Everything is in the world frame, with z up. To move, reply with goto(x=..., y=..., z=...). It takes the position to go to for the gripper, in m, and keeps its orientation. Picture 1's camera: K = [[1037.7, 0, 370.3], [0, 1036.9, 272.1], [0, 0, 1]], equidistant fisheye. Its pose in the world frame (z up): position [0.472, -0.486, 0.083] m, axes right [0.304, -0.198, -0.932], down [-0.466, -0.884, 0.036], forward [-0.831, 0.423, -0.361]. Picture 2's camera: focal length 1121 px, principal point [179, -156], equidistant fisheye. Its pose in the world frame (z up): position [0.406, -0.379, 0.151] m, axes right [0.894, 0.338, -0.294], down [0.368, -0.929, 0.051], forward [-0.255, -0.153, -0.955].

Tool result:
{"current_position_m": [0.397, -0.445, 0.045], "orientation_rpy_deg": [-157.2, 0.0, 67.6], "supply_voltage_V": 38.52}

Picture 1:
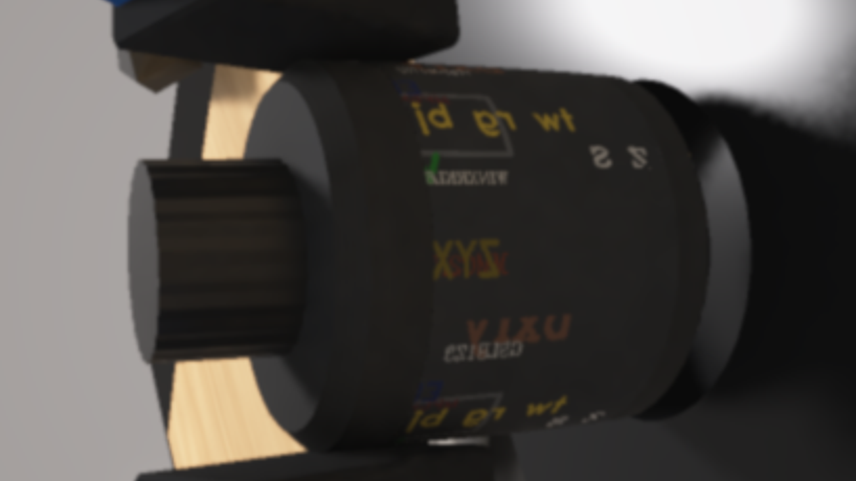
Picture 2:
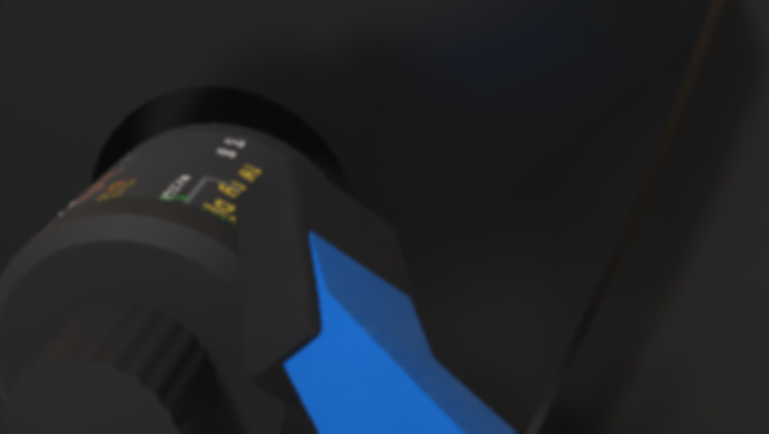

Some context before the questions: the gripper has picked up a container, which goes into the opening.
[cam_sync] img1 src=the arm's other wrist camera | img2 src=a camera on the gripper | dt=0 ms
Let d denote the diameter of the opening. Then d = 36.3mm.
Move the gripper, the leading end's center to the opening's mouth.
goto(x=0.394, y=-0.444, z=0.040)
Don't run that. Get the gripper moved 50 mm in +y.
goto(x=0.397, y=-0.395, z=0.045)
